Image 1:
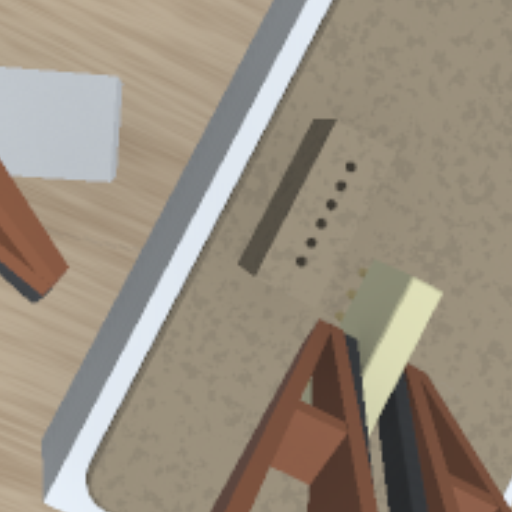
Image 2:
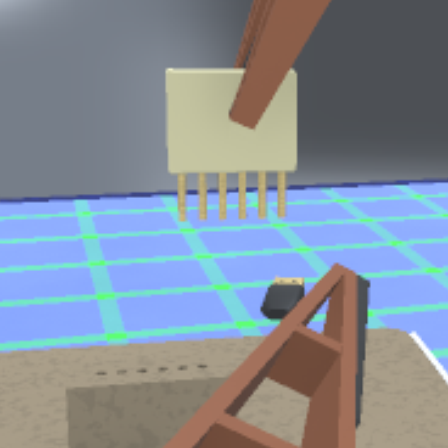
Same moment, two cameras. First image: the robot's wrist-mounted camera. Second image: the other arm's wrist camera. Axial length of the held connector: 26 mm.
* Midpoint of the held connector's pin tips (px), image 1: (334, 326)
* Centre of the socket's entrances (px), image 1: (326, 214)
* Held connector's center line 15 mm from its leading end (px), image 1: (362, 347)
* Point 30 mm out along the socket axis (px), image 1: (376, 232)
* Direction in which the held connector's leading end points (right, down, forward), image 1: [-0.19, -0.06, 0.98]
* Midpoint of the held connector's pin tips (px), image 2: (232, 218)
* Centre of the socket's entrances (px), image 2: (152, 369)
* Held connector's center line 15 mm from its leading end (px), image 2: (232, 135)
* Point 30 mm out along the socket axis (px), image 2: (148, 206)
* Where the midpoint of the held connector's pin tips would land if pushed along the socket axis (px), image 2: (233, 359)
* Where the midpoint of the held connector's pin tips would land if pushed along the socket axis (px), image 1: (294, 298)
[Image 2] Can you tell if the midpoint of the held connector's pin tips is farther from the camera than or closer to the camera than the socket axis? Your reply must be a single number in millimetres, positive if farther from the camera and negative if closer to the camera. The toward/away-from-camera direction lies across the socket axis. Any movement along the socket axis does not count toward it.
3
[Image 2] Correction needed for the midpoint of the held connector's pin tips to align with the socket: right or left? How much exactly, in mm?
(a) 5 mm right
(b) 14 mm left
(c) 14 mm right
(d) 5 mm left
b
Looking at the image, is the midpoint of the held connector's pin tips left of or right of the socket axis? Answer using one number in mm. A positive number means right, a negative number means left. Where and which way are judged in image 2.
14
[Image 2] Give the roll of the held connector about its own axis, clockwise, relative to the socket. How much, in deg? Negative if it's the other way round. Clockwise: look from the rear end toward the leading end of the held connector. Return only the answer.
0
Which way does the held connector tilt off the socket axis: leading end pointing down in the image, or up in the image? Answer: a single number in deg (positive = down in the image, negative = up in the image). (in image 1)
0
